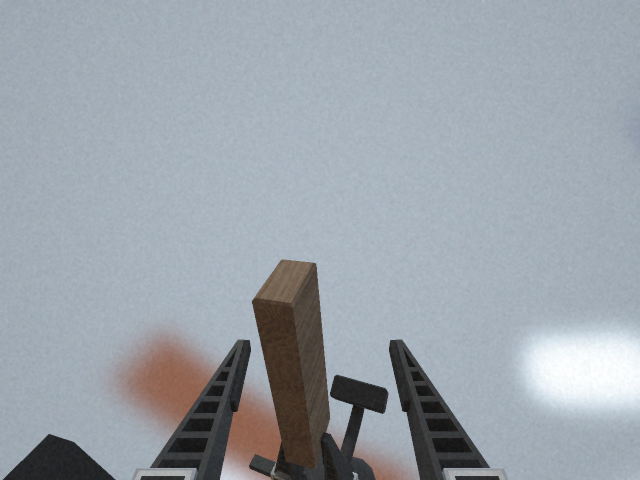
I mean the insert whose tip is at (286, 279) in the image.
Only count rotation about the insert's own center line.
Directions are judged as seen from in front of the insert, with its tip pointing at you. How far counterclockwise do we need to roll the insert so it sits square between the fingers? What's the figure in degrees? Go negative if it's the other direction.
-5
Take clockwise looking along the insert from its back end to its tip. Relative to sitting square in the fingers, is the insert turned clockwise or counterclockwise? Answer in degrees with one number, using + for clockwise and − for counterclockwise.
+5
